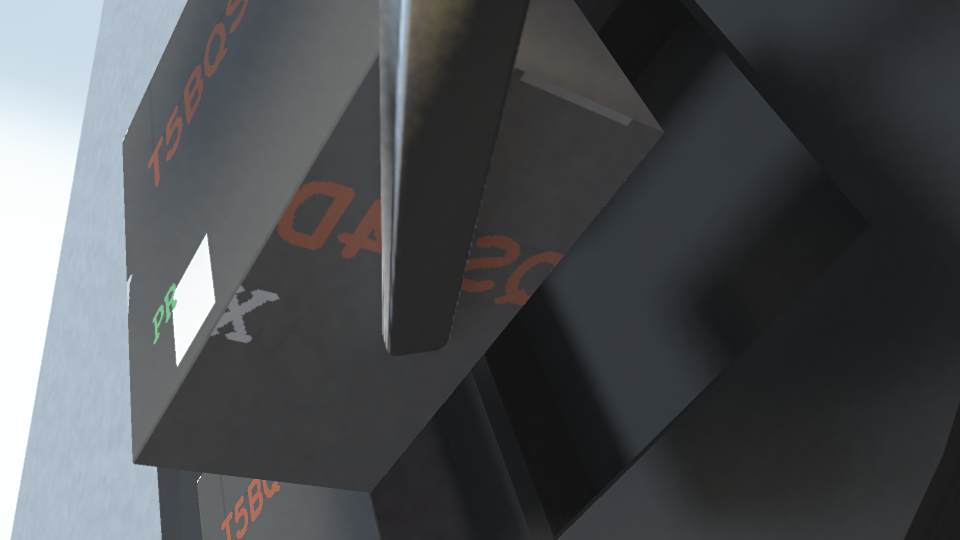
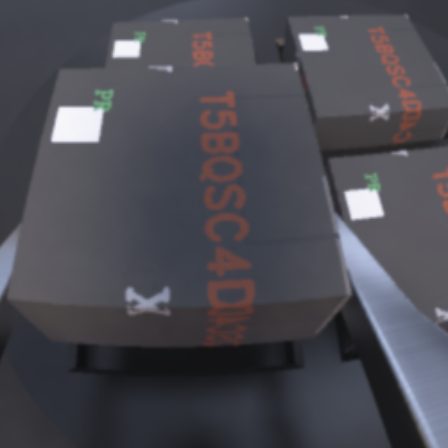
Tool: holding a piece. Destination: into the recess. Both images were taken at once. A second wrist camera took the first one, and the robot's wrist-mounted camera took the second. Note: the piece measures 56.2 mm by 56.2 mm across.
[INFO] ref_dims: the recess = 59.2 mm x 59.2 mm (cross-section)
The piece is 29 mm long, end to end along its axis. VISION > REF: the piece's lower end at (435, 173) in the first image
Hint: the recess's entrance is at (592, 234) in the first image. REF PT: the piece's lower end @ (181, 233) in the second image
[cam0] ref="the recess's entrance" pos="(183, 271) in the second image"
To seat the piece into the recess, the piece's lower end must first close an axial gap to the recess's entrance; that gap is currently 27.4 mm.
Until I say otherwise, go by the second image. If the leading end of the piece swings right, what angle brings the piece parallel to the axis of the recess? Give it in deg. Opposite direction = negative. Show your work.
Leading end at (181, 233)
20 mm back along its center line: (178, 189)
If it were straight, that would be at (177, 189)
The difference has a component of 1.1 px right
At about 4.91 px/mm, that's 1.1 / 4.91 = 0.2 mm
Its tail end leans asin(0.2 / 20) = 1° that way, so its leading end points left
So: +1
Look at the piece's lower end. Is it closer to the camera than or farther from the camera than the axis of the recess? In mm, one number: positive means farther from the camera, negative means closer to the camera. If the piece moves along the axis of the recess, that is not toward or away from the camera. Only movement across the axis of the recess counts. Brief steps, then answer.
The second image: leading end at (181, 233), recess at (183, 271)
The first image: leading end at (435, 173), recess at (592, 234)
Let g be the gap along the axis, d the offset away from the second image's camera, and s the offset to the right in the second image
s ≈ 0.3 mm
In the second image it looks 9.3 mm out along the axis: 0.38 g + 0.93 d = 9.3
In the first image it looks 21.0 mm out along the axis: 0.77 g + 0.29 d + 0.57 s = 21.0
Solving: g = 27.5 mm, d = -1.2 mm
So: -1.2
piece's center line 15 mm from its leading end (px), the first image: (328, 136)
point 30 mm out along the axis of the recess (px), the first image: (414, 176)
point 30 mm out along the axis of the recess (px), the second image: (179, 224)
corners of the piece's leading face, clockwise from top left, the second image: (81, 143), (281, 139), (314, 337), (51, 340)
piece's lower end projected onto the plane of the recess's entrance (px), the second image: (185, 275)
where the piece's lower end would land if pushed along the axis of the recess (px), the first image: (596, 227)
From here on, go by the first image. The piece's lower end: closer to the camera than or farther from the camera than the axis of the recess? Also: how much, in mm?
0.2 mm closer
